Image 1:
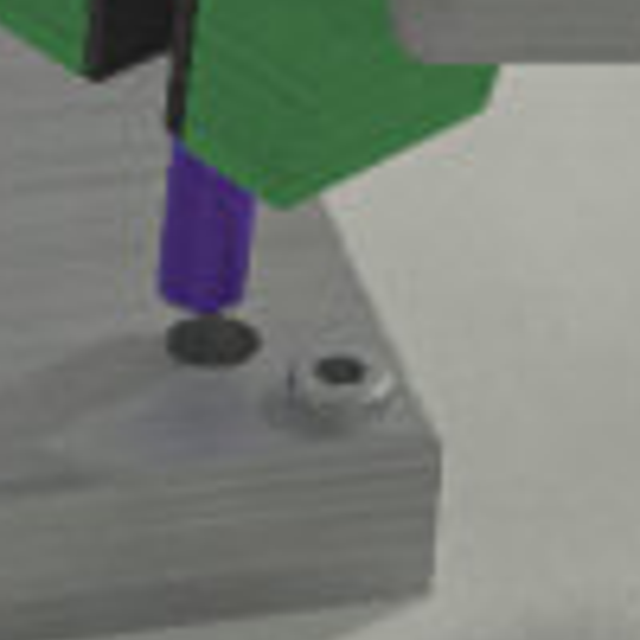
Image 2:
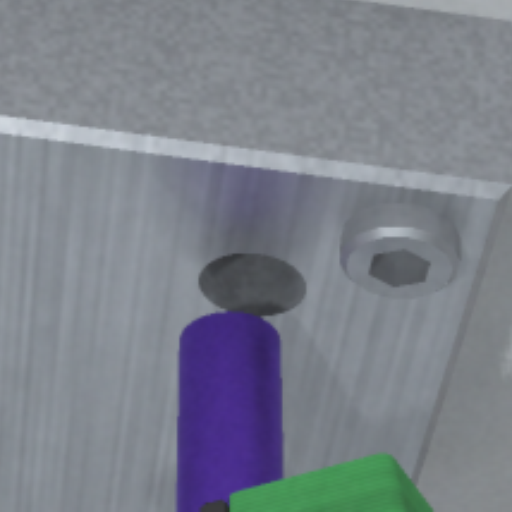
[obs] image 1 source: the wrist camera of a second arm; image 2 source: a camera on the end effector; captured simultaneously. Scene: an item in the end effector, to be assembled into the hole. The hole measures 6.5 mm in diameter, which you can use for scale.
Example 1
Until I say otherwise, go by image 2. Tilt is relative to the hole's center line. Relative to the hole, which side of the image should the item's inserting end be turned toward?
Right
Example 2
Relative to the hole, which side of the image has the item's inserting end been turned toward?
Left
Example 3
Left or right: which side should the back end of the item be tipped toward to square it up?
Left
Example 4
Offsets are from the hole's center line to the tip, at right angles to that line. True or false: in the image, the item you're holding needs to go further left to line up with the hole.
False
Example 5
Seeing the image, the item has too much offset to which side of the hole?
The left
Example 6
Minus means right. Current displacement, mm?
1.0 mm
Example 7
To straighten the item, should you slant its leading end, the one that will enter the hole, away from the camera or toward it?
toward
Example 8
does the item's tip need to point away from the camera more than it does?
no
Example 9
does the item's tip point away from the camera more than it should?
yes
